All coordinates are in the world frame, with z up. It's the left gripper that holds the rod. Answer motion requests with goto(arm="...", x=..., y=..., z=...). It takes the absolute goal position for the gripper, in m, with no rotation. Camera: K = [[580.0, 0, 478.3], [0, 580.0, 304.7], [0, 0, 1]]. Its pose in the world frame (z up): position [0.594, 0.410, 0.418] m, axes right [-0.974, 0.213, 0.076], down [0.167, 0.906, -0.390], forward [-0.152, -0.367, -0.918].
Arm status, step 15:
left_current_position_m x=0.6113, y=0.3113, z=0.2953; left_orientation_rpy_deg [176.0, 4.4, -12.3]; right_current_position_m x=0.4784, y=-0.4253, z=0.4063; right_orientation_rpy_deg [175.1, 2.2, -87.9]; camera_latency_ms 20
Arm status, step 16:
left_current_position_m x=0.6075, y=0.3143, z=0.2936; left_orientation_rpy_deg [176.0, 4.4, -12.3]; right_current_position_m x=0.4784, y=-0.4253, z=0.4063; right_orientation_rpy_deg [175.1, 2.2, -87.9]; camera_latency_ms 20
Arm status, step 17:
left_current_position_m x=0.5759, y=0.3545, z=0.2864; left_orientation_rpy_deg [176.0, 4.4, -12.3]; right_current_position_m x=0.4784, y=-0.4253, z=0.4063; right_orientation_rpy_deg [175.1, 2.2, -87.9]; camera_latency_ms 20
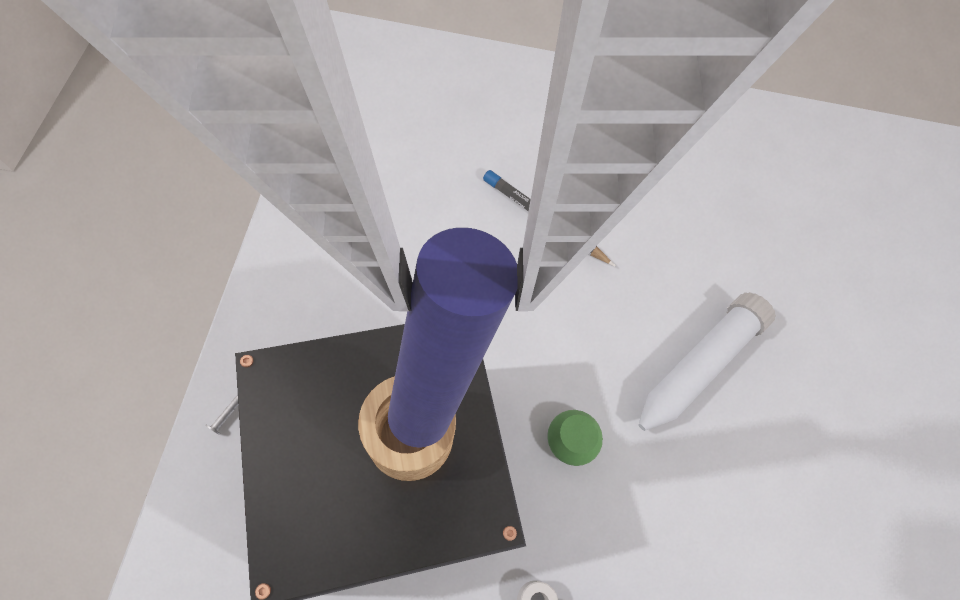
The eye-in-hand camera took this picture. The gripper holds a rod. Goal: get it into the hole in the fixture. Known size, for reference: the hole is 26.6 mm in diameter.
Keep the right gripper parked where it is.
goto(arm="right", x=0.4784, y=-0.4253, z=0.4063)
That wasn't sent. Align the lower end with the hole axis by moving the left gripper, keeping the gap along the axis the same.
goto(arm="left", x=0.5806, y=0.3518, z=0.2864)
